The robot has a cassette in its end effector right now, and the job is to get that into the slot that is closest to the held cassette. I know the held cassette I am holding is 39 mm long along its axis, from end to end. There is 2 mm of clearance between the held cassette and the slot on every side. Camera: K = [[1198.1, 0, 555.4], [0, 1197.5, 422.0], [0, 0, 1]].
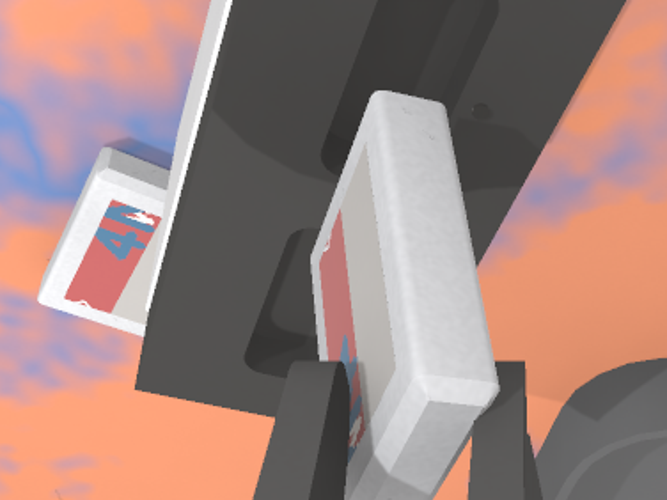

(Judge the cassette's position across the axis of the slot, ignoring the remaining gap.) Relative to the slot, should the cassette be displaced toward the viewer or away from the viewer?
Toward the viewer
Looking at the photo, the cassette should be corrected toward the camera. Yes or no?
Yes
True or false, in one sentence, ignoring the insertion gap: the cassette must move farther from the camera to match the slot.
False, it must not move farther from the camera.
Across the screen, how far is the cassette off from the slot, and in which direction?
3 mm to the left
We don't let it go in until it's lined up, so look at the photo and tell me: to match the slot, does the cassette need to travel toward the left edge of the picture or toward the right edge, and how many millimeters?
Toward the right edge, 3 mm
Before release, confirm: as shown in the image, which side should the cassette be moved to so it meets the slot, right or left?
Right
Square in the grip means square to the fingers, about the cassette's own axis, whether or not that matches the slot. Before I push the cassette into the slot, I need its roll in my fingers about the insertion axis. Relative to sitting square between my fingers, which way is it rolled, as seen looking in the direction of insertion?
Clockwise
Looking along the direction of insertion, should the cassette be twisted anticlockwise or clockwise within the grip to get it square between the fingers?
anticlockwise
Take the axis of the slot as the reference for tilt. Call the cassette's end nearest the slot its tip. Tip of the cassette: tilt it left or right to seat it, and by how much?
Right by 7°
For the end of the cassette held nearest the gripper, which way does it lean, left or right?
right
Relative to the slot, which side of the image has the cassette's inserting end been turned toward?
Left
